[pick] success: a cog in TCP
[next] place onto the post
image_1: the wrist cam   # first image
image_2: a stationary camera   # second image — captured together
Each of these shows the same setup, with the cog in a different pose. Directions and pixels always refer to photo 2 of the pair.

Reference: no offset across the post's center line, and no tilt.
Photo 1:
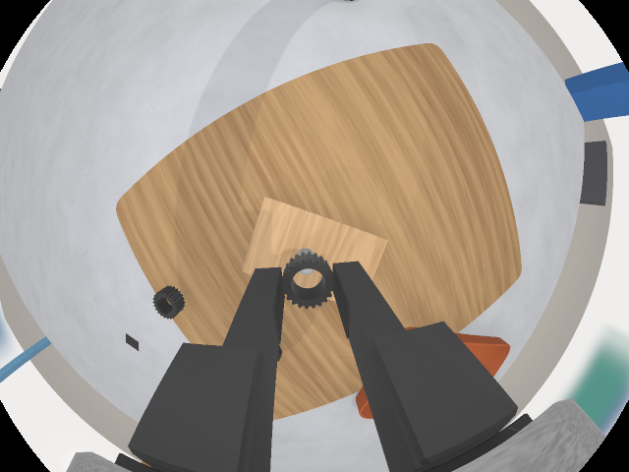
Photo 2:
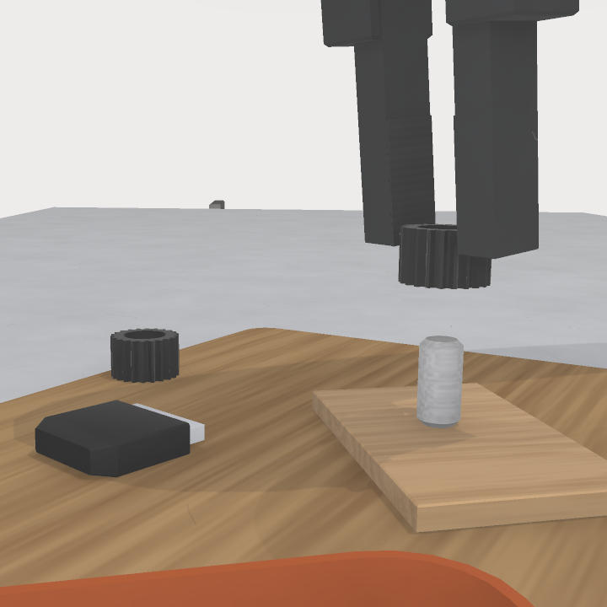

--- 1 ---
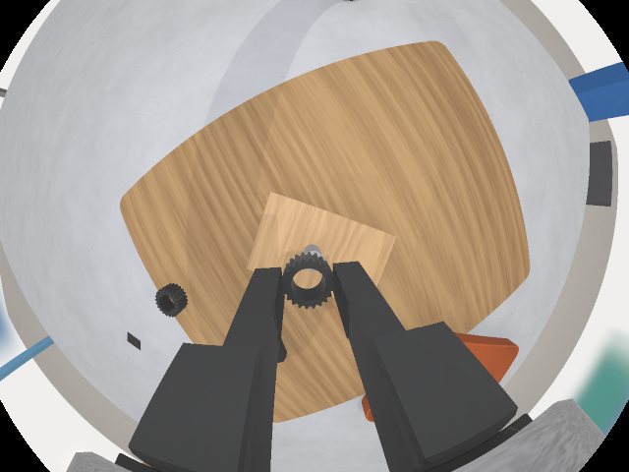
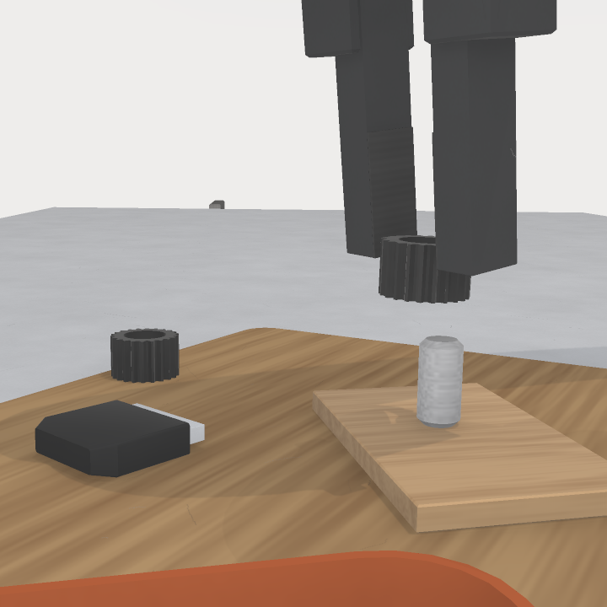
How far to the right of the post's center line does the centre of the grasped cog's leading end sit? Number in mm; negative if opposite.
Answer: -6
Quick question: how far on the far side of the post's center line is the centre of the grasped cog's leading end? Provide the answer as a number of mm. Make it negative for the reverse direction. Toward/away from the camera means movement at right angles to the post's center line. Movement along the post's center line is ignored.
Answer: 0
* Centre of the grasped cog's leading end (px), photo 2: (423, 294)
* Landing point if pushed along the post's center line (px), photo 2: (422, 337)
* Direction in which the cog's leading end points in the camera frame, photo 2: [-0.03, 0.98, 0.19]

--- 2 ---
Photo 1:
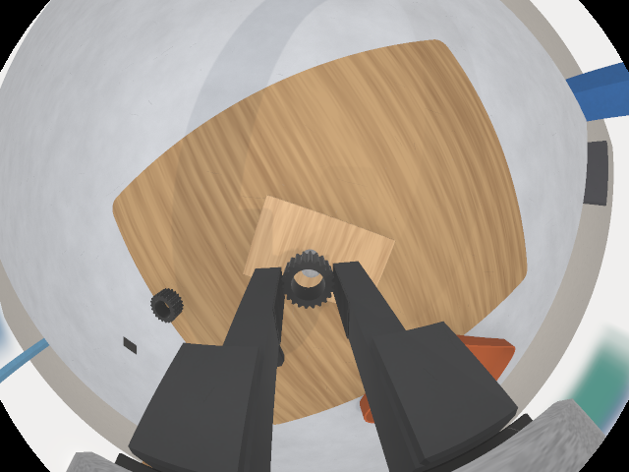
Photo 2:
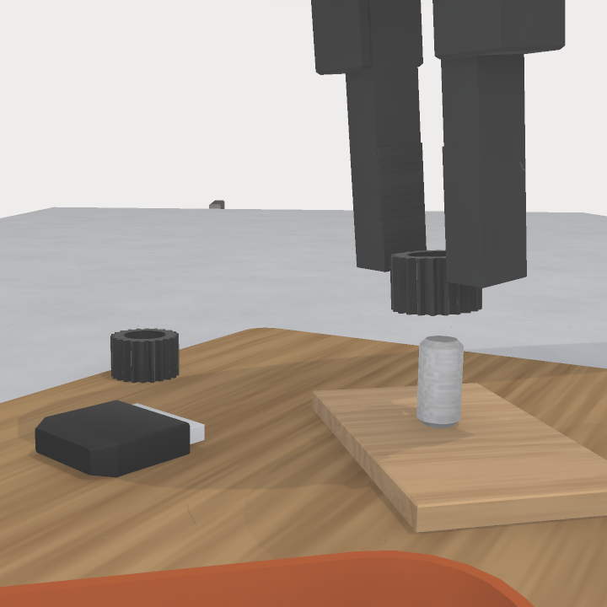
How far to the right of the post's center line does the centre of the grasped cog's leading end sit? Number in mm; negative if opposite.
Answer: -2
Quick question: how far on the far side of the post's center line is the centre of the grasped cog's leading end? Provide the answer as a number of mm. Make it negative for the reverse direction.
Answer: 2
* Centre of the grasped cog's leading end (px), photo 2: (436, 308)
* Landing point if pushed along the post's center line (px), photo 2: (435, 337)
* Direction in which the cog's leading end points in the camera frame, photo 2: [0.04, 0.99, 0.15]
